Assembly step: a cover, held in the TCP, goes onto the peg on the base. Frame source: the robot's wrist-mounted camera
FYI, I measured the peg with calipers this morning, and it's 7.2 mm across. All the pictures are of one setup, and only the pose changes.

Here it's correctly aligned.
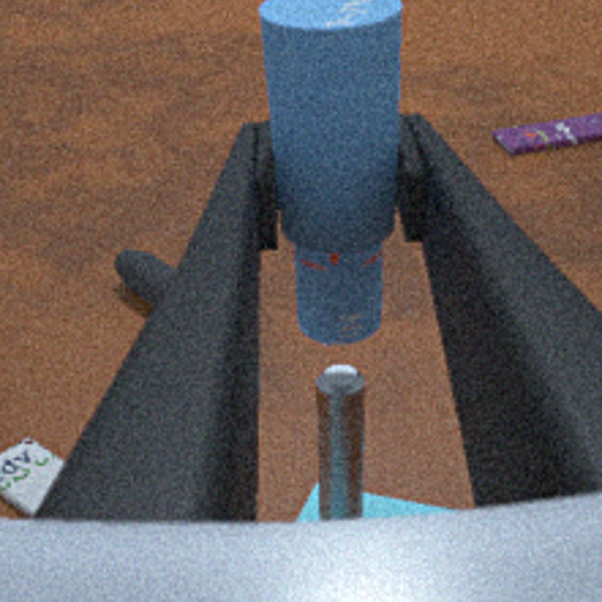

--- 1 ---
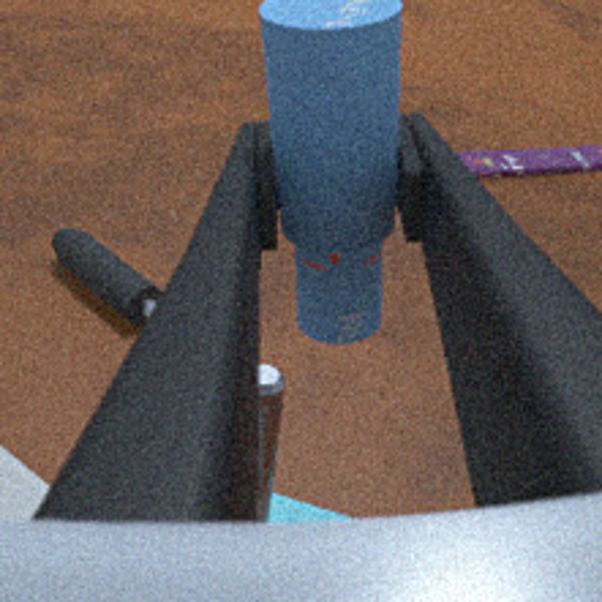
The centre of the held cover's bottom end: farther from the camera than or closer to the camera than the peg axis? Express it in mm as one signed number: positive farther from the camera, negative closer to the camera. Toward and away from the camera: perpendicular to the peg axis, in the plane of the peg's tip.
-1.3
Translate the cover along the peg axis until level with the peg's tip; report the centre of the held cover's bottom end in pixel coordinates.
(330, 387)

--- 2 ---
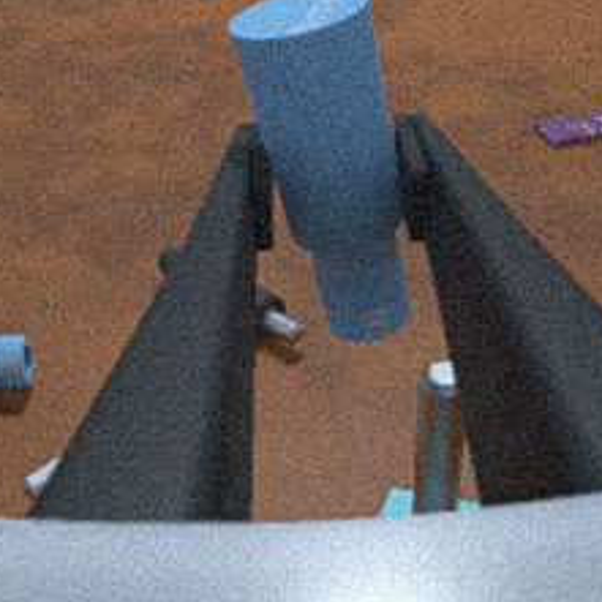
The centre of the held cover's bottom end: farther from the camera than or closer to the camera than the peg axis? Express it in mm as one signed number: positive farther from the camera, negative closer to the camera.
7.1
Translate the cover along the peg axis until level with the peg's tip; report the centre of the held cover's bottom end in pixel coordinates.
(369, 341)

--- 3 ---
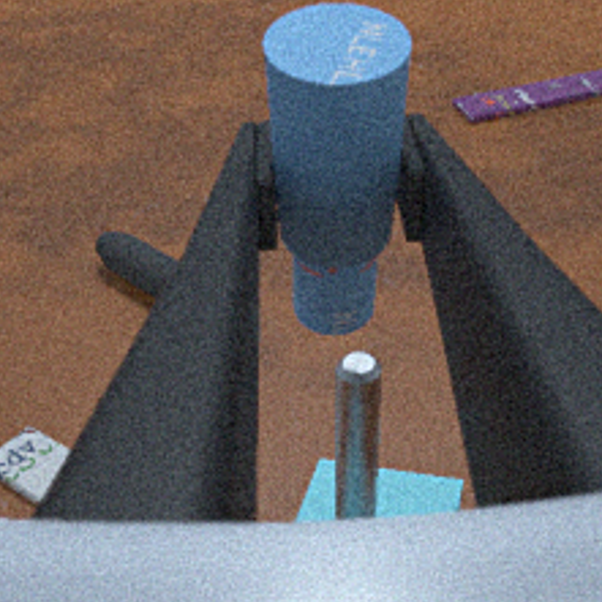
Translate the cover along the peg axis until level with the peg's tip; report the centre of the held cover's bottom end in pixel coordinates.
(334, 364)

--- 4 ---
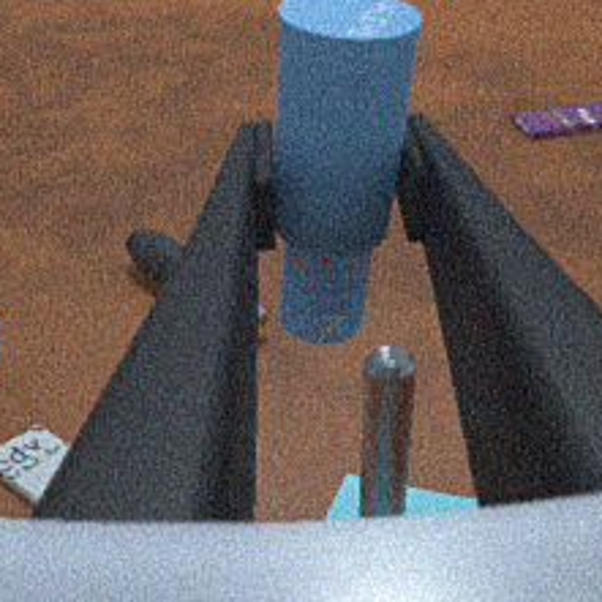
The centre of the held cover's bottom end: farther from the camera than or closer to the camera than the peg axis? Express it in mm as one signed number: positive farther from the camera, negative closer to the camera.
7.5
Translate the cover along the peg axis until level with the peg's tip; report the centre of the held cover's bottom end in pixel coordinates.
(320, 323)
